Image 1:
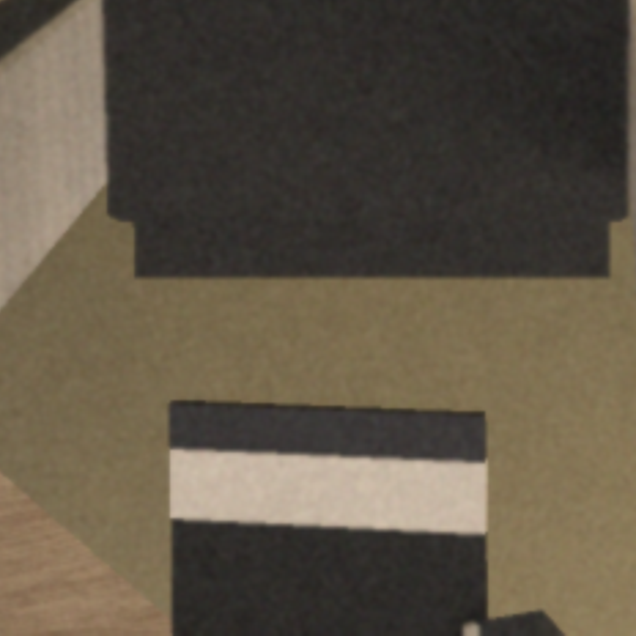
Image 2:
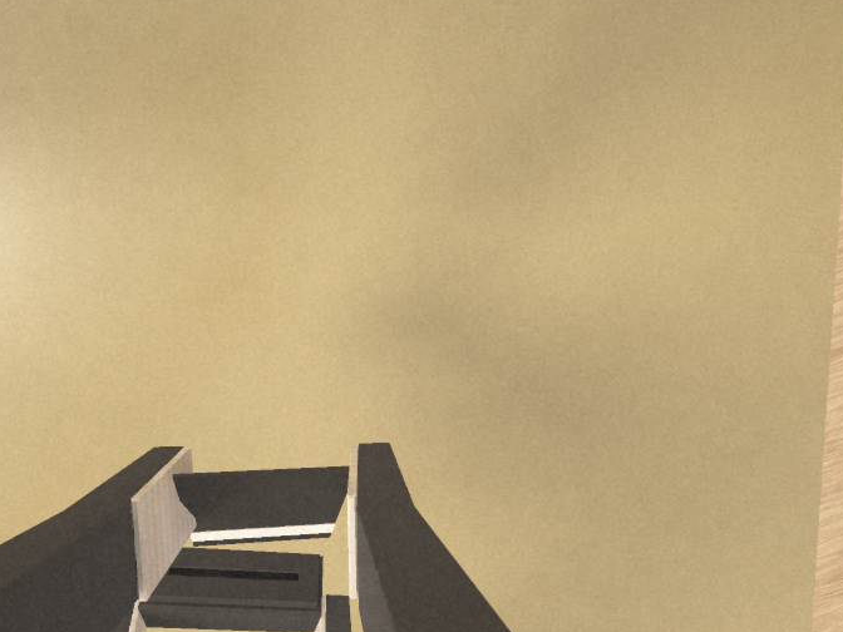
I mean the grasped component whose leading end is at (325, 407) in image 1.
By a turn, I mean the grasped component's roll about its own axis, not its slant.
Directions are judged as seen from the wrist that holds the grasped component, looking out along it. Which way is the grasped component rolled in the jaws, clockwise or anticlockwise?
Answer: Anticlockwise

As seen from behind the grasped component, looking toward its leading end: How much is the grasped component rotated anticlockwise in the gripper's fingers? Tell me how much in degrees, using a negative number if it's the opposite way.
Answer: 5.6

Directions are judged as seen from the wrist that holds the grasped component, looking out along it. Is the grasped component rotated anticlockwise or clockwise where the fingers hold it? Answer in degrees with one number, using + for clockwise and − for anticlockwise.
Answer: -5.6

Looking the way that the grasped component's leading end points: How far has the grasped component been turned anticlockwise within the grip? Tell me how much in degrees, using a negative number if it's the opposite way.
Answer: 5.6
